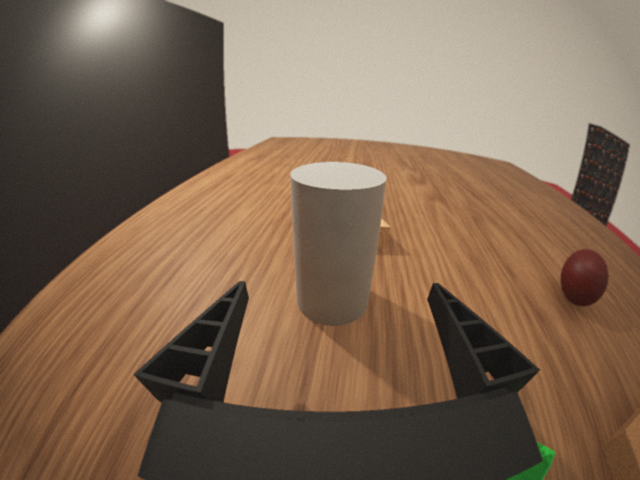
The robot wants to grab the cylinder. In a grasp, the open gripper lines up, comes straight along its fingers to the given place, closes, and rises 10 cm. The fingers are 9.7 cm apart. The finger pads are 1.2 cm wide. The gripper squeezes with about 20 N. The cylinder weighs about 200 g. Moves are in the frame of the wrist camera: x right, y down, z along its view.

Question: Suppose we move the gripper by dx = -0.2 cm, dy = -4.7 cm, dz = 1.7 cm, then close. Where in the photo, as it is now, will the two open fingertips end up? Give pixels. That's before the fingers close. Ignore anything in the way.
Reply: (251, 203) and (415, 207)

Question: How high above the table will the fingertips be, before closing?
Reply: 8.0 cm

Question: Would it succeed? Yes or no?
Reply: Yes

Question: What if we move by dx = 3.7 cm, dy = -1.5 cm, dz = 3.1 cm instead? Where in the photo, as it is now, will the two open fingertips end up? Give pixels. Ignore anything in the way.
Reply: (318, 258) and (459, 259)

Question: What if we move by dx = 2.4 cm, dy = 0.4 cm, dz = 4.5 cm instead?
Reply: (300, 283) and (434, 283)

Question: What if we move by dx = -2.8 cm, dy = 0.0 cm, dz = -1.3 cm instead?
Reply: (188, 292) and (386, 300)

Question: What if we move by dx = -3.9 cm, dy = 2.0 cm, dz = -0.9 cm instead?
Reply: (177, 324) and (360, 336)

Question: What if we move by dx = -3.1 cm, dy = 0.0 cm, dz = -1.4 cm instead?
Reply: (182, 291) and (380, 300)

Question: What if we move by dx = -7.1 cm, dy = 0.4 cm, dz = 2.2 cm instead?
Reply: (161, 284) and (300, 293)

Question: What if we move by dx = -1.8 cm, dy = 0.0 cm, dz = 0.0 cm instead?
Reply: (216, 288) and (399, 293)
